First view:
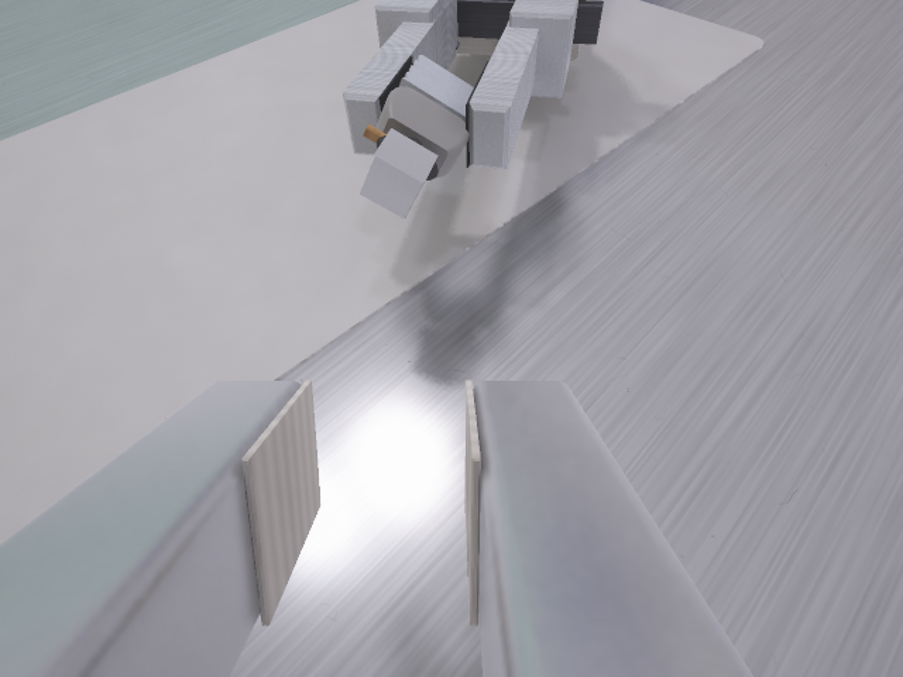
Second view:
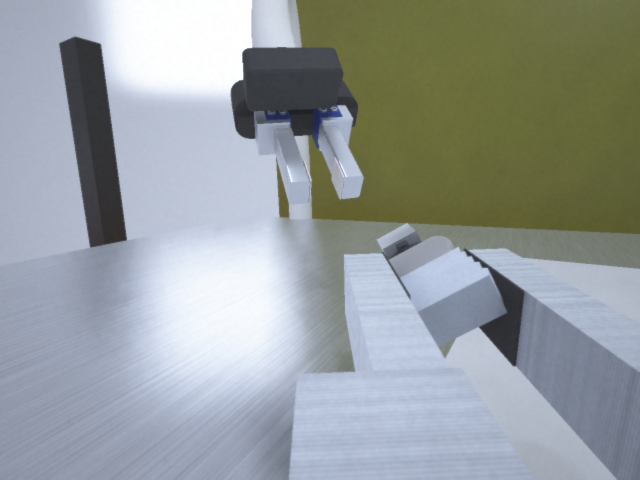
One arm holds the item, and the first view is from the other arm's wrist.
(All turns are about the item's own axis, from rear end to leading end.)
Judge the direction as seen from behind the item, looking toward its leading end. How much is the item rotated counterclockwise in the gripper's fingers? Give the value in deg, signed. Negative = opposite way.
28
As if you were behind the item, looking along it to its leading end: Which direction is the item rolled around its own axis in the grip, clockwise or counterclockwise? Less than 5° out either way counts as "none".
Counterclockwise
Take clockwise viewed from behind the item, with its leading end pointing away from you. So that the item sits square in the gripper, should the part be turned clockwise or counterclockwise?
Clockwise
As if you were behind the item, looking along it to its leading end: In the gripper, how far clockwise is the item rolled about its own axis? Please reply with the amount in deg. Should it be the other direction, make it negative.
-28
